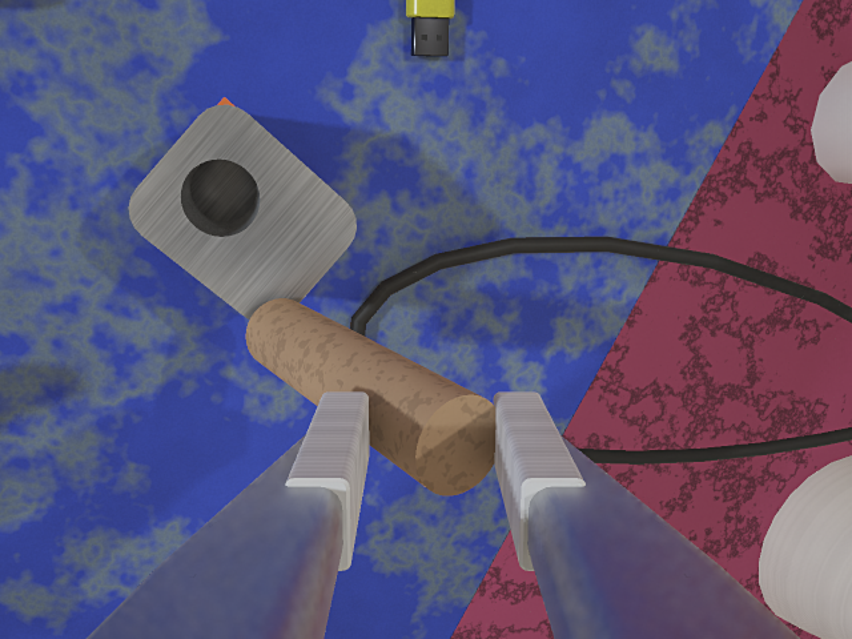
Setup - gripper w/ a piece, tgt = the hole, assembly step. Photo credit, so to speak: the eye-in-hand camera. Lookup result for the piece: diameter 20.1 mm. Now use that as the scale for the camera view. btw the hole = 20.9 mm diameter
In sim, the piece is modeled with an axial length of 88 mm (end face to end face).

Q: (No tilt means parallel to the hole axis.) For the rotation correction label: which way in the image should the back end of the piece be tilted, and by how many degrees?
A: Left, 19°
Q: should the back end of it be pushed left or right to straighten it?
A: left
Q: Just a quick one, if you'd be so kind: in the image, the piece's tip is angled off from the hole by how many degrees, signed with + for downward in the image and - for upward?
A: -2°
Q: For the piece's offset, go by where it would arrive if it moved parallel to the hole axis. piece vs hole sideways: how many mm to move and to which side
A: 14 mm, left
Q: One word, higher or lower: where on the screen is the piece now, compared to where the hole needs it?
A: lower
